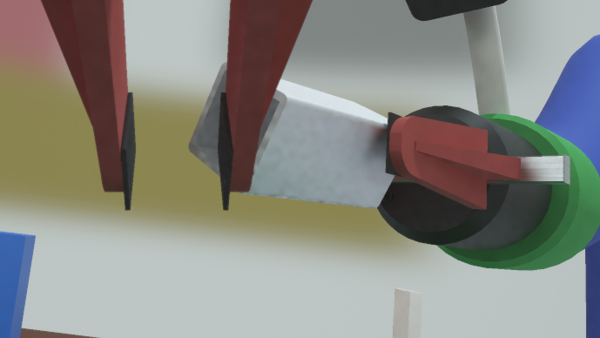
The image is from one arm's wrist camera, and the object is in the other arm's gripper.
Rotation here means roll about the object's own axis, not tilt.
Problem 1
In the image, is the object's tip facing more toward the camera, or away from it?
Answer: toward

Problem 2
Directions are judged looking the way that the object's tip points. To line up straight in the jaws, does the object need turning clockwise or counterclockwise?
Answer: clockwise
